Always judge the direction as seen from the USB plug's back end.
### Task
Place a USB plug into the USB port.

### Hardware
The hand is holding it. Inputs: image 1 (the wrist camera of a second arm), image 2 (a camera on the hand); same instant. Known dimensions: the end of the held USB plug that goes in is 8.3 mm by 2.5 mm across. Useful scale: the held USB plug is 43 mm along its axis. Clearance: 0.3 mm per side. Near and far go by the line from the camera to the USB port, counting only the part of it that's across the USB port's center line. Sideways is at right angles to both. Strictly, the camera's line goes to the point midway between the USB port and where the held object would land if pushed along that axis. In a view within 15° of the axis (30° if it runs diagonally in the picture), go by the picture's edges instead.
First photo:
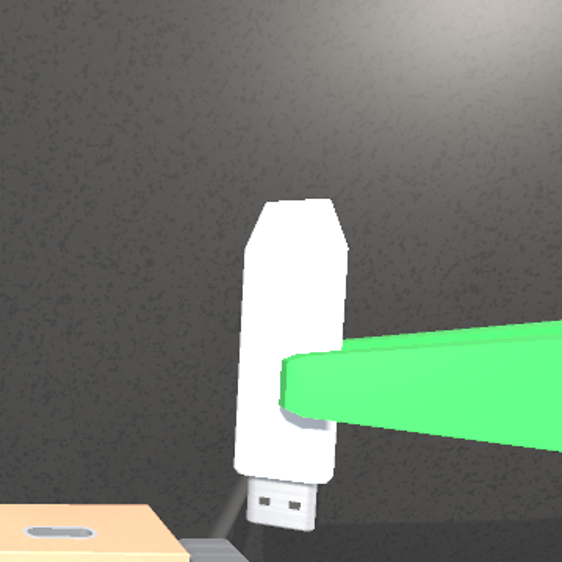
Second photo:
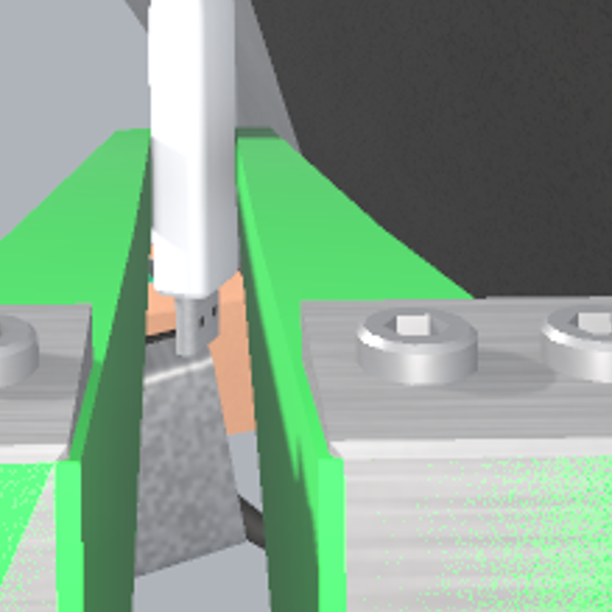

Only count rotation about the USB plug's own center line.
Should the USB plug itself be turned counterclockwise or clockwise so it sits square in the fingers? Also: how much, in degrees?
Counterclockwise, 23.2°
